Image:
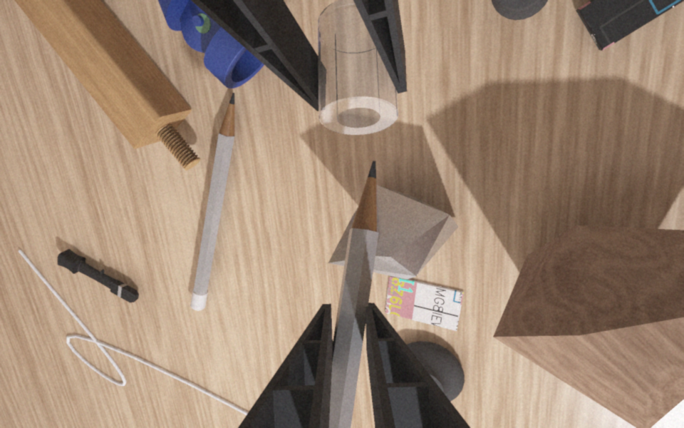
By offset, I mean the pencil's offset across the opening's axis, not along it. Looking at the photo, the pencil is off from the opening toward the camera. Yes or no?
No
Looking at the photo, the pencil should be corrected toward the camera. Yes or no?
Yes
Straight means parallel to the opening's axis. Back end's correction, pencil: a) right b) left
a
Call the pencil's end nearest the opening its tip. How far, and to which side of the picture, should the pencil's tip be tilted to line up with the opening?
11° to the left
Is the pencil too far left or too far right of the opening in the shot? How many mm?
Right, 3.9 mm
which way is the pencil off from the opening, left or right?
right
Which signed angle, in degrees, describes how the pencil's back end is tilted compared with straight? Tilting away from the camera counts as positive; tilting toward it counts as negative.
+8°
